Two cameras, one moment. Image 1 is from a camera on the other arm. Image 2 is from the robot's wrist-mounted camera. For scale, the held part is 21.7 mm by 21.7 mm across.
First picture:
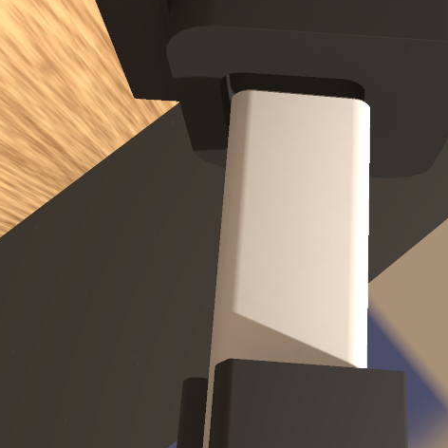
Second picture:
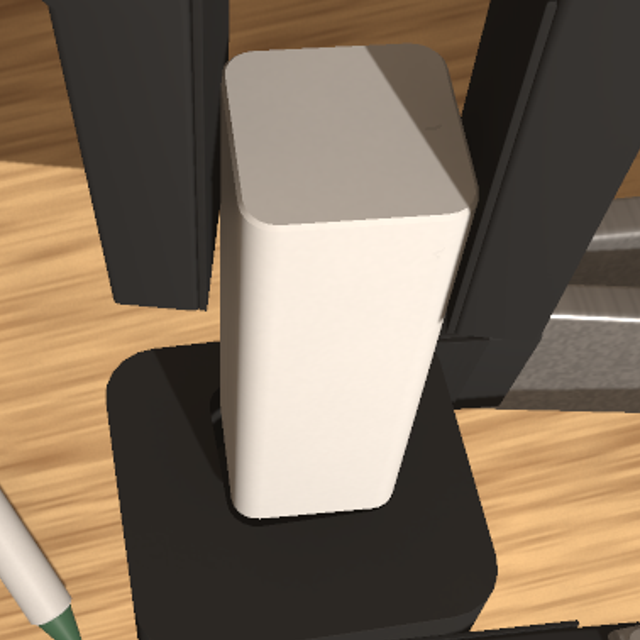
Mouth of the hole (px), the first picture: (291, 112)
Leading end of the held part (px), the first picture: (297, 124)
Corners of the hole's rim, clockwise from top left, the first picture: (217, 70), (368, 80), (351, 146), (227, 138)
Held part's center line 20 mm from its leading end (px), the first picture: (291, 238)
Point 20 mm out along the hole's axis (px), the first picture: (284, 224)
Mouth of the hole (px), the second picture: (300, 444)
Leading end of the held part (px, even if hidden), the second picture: (305, 443)
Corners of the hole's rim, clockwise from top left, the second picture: (205, 385), (364, 366), (399, 507), (231, 530)
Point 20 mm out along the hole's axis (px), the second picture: (313, 363)
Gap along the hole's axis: 2.3 mm
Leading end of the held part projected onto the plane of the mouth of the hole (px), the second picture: (303, 451)
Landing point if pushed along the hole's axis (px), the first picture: (297, 112)
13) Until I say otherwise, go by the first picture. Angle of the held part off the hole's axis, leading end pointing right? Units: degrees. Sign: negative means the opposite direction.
-0.6
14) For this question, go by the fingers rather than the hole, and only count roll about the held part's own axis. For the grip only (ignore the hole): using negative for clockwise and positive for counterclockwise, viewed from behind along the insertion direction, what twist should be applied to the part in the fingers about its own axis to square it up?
-11.4°
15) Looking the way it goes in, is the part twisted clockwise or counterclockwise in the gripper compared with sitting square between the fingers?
It's twisted counterclockwise in the gripper.
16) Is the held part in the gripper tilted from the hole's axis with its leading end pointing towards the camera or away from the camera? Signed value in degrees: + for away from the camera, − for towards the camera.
-0.9
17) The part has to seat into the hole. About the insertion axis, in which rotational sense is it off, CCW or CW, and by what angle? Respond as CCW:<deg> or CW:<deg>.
CW:3.2
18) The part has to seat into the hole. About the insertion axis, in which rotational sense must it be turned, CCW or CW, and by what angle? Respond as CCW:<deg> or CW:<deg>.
CCW:3.2
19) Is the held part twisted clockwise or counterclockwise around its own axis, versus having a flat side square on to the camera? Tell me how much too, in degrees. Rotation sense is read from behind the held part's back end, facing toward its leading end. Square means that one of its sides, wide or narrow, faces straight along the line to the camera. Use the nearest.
3.8 degrees clockwise
